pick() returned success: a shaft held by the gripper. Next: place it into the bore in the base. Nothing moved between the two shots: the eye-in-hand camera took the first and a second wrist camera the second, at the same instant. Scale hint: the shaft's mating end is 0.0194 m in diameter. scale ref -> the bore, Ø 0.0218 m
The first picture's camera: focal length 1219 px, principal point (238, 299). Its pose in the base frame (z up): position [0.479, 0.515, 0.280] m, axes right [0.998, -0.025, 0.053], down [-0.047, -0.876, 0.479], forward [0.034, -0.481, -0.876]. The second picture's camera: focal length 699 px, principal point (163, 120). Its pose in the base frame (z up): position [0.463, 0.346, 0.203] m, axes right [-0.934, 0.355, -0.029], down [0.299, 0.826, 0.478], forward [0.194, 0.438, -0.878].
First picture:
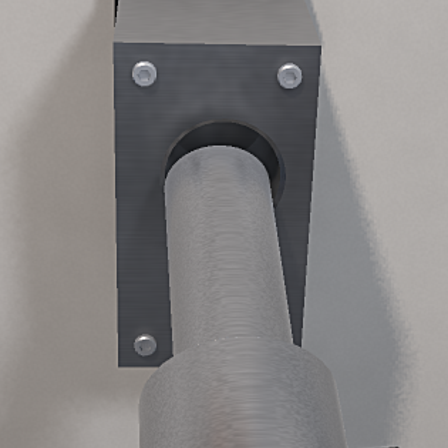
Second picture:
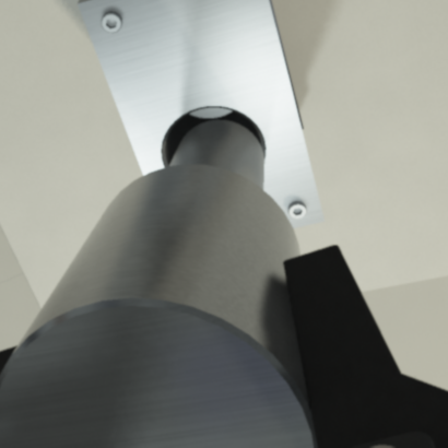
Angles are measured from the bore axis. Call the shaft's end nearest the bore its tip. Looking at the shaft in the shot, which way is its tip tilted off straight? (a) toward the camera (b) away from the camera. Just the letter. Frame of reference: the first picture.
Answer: a

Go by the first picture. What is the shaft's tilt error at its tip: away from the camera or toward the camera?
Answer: The tip is off by 17° toward the camera.
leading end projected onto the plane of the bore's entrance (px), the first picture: (216, 177)
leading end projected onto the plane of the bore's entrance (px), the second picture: (219, 151)
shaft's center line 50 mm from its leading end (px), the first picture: (237, 395)
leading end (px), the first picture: (217, 187)
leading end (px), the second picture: (219, 163)
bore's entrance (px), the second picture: (213, 152)
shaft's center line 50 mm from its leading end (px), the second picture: (196, 259)
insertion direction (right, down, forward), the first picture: [-0.05, -0.48, 0.88]
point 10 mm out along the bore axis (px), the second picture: (214, 177)
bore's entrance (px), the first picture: (222, 178)
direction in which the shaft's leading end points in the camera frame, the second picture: [0.15, -0.23, 0.96]
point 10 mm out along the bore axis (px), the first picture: (225, 200)
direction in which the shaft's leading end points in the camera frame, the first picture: [-0.08, -0.71, 0.70]

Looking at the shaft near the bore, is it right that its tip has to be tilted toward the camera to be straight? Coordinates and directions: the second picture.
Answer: Yes

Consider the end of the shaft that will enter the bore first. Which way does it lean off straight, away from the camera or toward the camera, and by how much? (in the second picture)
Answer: Away from the camera, 16°

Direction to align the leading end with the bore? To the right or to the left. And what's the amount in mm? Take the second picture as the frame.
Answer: left, 1 mm

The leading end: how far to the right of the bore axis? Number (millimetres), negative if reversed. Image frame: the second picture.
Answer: 1
